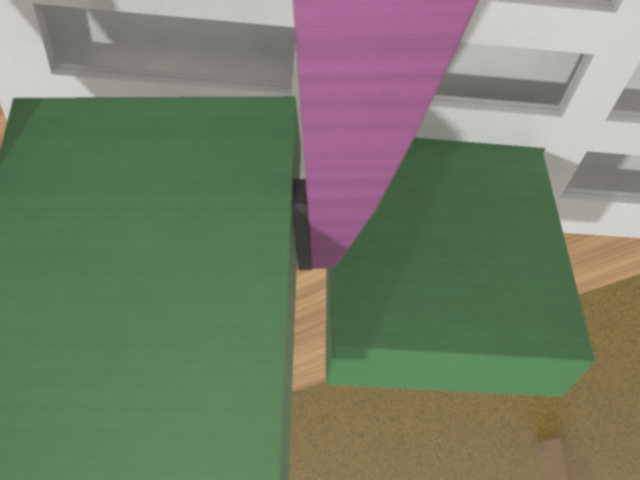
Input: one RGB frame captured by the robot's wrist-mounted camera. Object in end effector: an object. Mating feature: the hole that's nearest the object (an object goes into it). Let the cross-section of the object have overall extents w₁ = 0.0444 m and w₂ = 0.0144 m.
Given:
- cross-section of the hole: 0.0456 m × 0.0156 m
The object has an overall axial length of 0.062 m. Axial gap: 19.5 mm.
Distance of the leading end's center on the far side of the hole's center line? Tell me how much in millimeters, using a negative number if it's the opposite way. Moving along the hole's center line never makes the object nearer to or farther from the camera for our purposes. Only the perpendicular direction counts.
-1.8
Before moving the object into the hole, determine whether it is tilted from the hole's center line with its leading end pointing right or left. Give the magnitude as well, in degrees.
Left, 3 deg
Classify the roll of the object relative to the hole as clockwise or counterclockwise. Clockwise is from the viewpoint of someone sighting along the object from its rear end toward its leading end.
Counterclockwise
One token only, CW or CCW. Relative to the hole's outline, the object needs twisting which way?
CW
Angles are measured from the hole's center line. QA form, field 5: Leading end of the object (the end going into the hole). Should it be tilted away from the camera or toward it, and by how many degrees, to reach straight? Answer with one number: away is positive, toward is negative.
12°
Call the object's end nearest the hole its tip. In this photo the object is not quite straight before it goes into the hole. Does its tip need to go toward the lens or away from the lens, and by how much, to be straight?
Away from the lens, 12°
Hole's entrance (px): [170, 51]
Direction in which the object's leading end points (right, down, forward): [0.02, -0.91, 0.41]
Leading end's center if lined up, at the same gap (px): [153, 127]
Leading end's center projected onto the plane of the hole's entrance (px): [179, 46]
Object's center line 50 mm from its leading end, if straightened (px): [105, 408]
